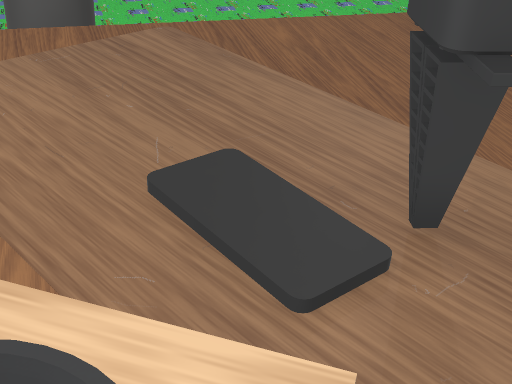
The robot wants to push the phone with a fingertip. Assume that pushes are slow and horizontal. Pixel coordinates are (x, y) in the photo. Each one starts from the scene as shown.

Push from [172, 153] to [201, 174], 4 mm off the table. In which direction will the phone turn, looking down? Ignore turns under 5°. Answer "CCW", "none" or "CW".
none

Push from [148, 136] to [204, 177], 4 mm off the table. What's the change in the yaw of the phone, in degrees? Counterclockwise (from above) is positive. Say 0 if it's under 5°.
0

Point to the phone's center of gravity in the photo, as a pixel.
[260, 217]

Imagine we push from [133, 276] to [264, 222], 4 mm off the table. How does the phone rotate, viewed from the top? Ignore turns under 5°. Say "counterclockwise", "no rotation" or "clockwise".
counterclockwise

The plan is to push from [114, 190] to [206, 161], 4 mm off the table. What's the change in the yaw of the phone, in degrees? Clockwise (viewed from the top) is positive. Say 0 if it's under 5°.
28

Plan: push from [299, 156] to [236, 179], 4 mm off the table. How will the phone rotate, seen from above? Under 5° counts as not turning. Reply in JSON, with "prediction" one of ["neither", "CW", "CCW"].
{"prediction": "CCW"}

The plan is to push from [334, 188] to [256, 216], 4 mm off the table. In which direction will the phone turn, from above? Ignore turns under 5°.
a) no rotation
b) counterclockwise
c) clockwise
a

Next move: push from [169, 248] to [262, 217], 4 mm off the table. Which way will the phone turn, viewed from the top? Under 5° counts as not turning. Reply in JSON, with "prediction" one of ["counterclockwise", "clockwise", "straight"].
{"prediction": "straight"}

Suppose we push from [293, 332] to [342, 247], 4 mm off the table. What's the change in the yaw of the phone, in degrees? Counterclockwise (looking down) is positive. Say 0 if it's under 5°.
25

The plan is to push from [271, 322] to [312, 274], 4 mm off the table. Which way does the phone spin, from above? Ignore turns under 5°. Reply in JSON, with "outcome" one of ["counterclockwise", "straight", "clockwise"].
{"outcome": "counterclockwise"}

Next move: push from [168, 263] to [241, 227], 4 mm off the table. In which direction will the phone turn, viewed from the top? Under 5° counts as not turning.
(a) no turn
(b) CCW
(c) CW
a

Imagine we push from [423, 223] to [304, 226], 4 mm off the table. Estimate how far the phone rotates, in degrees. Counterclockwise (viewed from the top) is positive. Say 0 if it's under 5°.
-15

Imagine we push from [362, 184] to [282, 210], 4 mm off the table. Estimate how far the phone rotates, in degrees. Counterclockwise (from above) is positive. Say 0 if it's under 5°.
0

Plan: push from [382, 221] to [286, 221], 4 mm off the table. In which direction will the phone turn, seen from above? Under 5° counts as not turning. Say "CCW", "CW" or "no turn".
CW

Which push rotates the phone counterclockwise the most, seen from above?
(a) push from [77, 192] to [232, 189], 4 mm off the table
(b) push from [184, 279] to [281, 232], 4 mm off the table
(b)

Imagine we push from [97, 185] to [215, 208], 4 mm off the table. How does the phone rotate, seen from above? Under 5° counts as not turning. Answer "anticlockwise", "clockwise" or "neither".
clockwise
